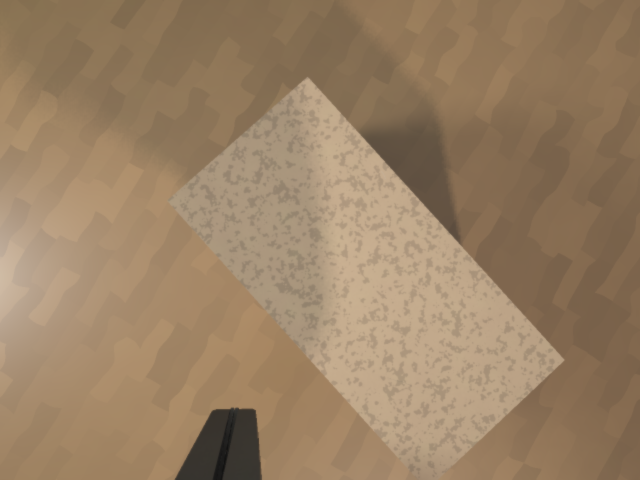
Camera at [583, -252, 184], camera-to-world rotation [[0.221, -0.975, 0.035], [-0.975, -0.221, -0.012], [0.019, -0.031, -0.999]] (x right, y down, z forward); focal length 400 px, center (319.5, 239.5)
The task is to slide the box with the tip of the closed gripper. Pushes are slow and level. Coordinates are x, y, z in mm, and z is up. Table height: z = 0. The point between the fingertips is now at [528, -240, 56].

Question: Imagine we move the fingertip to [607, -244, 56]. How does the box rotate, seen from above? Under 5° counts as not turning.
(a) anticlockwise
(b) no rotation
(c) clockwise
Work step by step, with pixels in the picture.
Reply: The push goes from [236, 415] to [304, 174].
In the picture, it goes mostly up.
The center of mass is at [354, 274]. Projected to the push's height, it's at [362, 278].
The push's line passes left of the center of mass.
Pushing up, left of the center of mass, turns it clockwise.
Answer: c

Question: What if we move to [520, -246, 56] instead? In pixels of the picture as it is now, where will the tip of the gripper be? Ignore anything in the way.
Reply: [250, 444]

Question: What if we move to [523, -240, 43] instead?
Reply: [240, 413]
